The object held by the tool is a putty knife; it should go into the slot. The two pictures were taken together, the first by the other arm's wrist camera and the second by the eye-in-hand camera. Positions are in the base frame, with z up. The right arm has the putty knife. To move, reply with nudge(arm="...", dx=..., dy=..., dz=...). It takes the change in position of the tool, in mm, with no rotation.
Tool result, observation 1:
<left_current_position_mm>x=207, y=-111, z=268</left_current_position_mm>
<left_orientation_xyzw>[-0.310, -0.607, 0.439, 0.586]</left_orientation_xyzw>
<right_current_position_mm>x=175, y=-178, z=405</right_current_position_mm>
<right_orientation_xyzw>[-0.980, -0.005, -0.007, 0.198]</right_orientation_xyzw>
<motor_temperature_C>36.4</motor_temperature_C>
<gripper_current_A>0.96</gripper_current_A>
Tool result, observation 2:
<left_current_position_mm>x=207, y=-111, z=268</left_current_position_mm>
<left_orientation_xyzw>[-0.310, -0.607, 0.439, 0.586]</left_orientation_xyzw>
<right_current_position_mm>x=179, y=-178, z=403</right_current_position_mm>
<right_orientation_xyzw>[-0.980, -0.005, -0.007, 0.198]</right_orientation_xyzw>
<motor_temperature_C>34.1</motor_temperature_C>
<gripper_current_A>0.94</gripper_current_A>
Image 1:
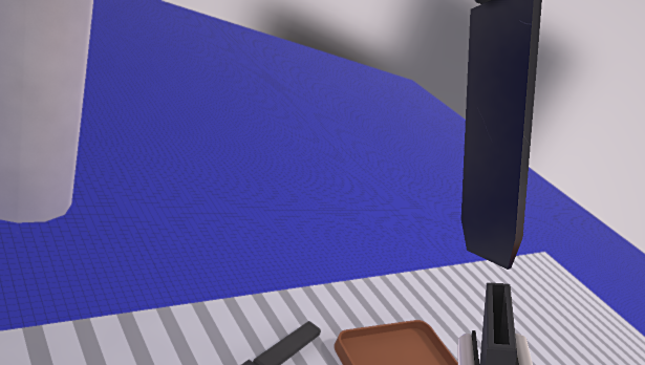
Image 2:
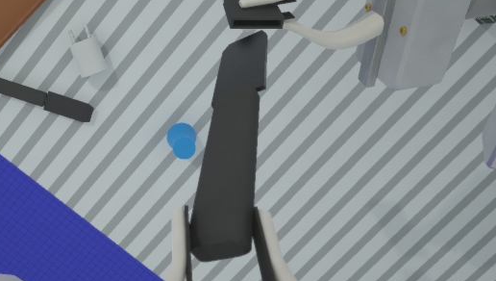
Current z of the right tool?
403 mm
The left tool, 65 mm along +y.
nudge(arm="left", dx=0, dy=65, dz=0)
